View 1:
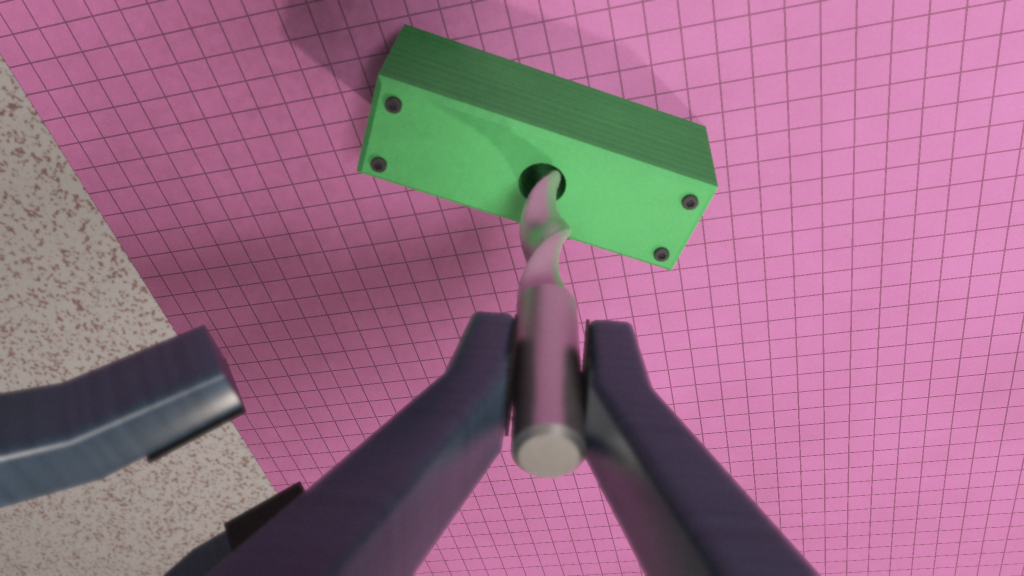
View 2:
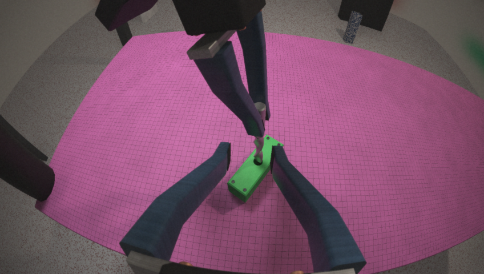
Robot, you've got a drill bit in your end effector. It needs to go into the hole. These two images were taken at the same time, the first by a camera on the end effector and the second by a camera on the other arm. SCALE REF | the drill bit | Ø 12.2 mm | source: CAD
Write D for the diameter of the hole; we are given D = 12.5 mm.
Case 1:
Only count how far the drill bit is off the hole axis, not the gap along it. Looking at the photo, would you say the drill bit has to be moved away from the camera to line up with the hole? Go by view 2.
No
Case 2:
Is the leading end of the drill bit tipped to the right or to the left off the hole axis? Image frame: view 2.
Right
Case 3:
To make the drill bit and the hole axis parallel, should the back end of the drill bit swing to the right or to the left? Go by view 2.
Right
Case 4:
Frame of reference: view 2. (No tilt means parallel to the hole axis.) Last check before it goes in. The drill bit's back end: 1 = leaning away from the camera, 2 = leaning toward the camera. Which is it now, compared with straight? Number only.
1
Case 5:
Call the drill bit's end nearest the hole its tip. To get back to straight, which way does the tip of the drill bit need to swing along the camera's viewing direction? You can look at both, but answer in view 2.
Away from the camera
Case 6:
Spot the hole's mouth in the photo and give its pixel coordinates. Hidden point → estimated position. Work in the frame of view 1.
(542, 184)
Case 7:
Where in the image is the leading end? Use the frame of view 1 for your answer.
(545, 189)
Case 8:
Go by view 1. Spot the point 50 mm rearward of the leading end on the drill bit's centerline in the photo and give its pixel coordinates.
(546, 300)
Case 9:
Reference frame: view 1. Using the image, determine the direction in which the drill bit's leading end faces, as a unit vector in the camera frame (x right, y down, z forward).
[0.03, -0.56, 0.83]
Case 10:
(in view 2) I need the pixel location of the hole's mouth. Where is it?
(258, 161)
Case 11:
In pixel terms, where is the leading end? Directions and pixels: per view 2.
(258, 159)
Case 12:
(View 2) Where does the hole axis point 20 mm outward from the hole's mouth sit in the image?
(259, 154)
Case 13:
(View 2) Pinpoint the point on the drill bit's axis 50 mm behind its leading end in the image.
(258, 135)
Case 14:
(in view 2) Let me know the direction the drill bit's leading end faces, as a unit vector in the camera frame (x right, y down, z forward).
[0.05, 0.61, 0.79]
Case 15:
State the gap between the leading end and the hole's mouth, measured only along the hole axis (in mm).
3.4 mm
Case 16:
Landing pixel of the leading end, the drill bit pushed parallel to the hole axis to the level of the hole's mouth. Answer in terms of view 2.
(257, 160)
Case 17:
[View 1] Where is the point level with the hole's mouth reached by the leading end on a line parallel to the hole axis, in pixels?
(545, 182)
